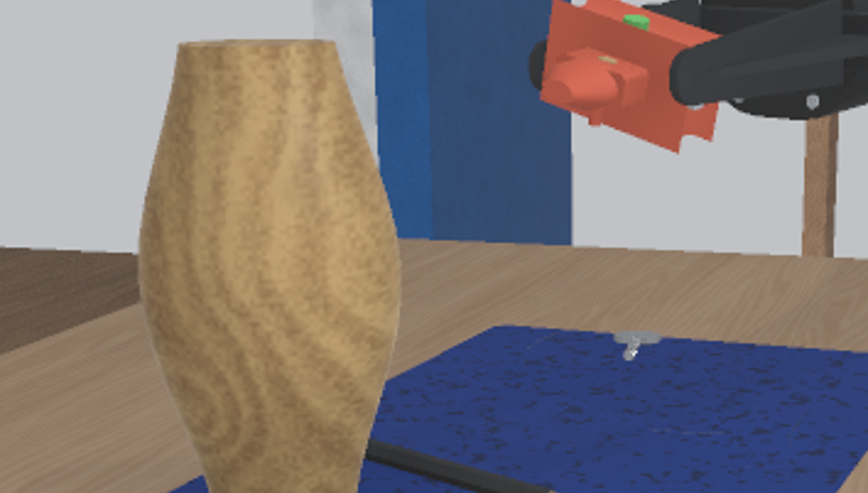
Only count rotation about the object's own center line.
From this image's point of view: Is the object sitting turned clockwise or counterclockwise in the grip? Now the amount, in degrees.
clockwise, 15 degrees
